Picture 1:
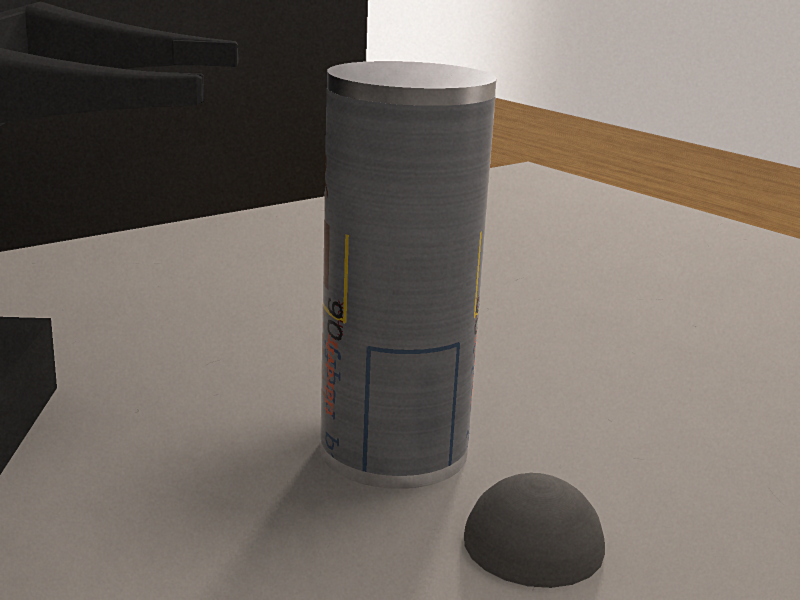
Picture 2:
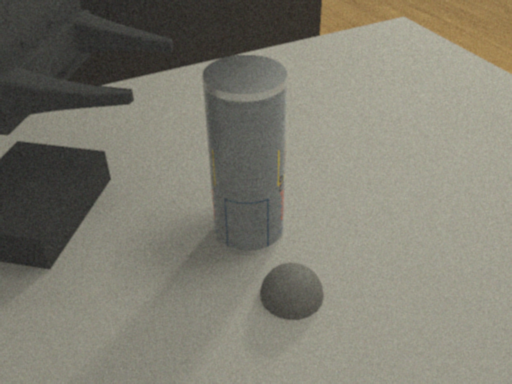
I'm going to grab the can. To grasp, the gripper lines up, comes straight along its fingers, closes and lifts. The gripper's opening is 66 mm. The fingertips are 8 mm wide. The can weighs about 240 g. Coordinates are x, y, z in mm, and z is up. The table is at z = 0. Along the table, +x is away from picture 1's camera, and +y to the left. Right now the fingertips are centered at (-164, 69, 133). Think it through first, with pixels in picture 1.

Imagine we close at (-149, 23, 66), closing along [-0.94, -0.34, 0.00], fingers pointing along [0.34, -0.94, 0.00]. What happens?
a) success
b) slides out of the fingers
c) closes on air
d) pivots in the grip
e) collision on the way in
Open fingertips: (338, 237) and (397, 299)
Their height above the table: 66 mm
Way in: a finger hits the can at (376, 291).
Answer: e
